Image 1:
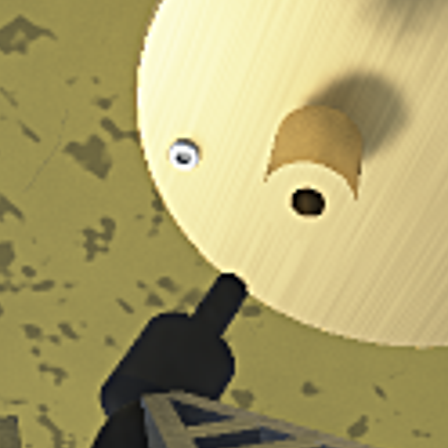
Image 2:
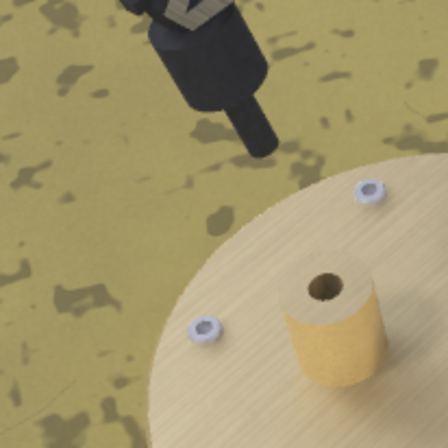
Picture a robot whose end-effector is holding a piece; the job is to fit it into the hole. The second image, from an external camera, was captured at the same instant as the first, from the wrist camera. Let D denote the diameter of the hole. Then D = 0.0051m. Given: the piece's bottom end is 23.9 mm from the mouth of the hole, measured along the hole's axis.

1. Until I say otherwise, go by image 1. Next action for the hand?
Swing the piece's rear end 13.2 degrees right and 2.9 degrees toward the camera, pivoting on its leading end. Move the piece 7 mm right and 3 mm away from the camera. Then slide it straight in.
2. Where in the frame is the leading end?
(232, 286)
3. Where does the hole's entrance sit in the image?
(307, 202)
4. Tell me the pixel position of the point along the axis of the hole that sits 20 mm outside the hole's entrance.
(288, 295)
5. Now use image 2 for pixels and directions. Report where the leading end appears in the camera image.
(264, 147)
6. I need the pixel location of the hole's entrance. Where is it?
(325, 287)
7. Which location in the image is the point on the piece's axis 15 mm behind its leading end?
(218, 67)
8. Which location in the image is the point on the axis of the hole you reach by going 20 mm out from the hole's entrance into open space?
(300, 196)
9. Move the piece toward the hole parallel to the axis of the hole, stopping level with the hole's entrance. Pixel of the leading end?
(296, 256)
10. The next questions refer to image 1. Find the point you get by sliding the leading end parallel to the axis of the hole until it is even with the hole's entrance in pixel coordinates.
(262, 176)
